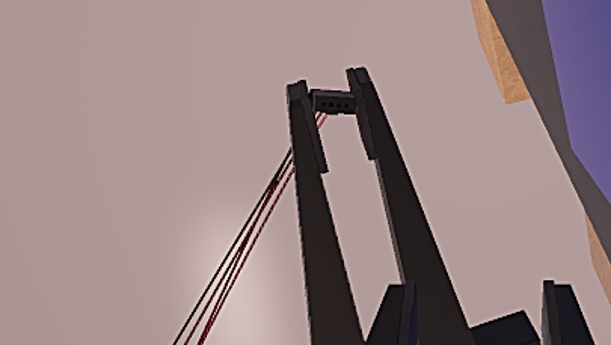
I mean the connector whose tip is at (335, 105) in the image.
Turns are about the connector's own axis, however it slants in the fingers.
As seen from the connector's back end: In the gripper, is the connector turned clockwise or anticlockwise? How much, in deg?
18° anticlockwise
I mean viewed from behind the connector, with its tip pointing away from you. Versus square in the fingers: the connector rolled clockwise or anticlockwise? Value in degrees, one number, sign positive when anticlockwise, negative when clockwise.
18
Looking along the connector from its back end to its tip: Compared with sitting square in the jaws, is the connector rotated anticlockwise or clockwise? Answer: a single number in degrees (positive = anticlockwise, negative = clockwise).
18
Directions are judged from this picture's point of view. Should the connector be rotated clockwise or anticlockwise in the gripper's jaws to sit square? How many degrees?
18° anticlockwise
